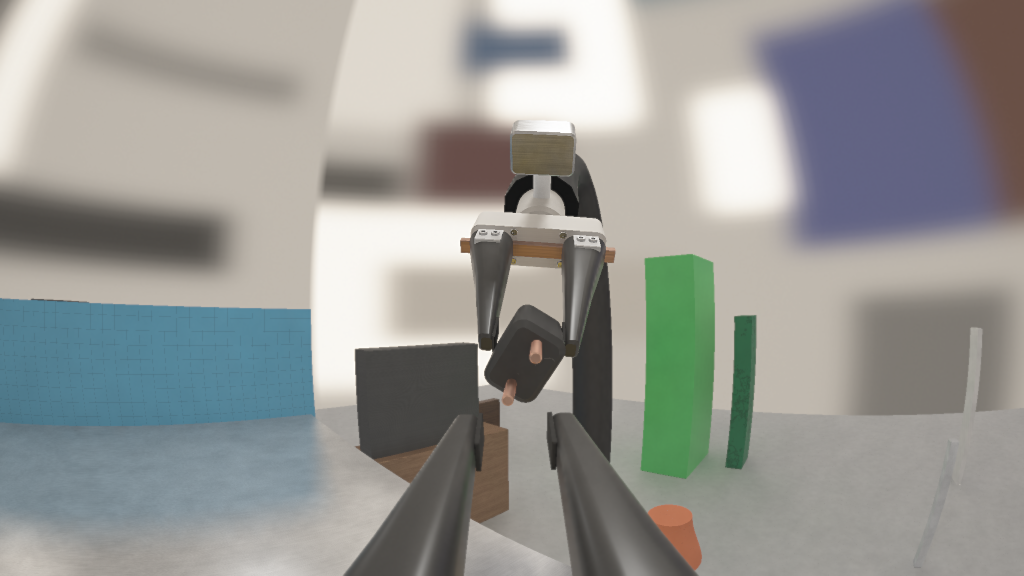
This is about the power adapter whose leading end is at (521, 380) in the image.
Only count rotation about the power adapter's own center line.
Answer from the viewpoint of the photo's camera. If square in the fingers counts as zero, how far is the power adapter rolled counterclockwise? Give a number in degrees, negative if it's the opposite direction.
-27
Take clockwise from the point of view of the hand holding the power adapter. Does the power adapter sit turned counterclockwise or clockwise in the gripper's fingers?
Counterclockwise
